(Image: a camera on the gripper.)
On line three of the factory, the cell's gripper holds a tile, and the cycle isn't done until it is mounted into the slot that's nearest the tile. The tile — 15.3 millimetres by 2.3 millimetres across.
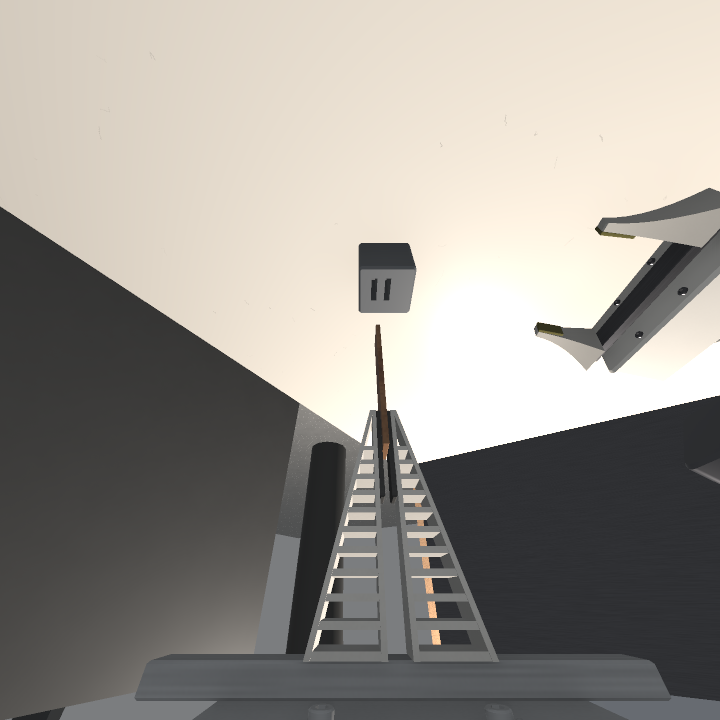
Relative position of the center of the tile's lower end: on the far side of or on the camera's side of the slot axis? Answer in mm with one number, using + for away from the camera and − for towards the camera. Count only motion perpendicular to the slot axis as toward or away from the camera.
1
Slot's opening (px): (374, 289)
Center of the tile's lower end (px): (377, 334)
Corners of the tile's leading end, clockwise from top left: (375, 324), (380, 324), (378, 344), (374, 344)
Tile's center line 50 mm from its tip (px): (382, 413)
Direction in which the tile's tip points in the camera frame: [0.00, -0.74, 0.67]
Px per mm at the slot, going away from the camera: 1.3
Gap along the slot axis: 44 mm
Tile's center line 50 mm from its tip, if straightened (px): (382, 413)
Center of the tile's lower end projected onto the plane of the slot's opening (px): (374, 290)
